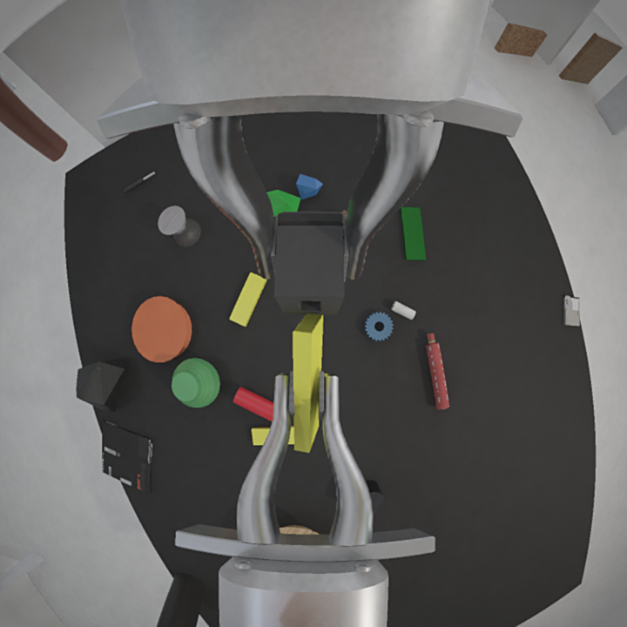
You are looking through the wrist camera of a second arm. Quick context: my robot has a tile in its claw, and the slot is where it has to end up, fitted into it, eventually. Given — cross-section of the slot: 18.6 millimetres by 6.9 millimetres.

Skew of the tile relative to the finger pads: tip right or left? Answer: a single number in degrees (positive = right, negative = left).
+1
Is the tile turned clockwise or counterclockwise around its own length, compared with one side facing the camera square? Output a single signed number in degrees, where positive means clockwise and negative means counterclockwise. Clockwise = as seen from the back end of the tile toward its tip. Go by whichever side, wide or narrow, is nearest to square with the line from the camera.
-13
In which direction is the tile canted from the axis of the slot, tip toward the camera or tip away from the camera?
toward
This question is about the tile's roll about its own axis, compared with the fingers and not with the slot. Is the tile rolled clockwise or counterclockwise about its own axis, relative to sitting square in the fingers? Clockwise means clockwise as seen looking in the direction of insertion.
counterclockwise
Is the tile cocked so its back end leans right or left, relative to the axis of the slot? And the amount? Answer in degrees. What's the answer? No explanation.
left, 1 degree
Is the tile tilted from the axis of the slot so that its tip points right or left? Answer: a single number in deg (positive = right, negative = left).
+1
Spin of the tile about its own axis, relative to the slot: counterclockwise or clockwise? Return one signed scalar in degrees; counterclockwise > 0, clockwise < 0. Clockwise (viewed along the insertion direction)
+12
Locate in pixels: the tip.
(309, 322)
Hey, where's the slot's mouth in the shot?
(310, 307)
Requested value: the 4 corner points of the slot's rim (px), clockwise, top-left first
(298, 301), (320, 301), (319, 311), (301, 311)
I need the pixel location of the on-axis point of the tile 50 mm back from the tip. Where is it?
(307, 431)
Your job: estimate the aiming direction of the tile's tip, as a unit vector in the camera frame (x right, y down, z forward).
[0.02, -0.94, -0.34]
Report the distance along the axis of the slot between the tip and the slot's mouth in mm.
5 mm
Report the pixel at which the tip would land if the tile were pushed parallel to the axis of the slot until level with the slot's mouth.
(309, 309)
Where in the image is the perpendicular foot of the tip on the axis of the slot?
(310, 320)
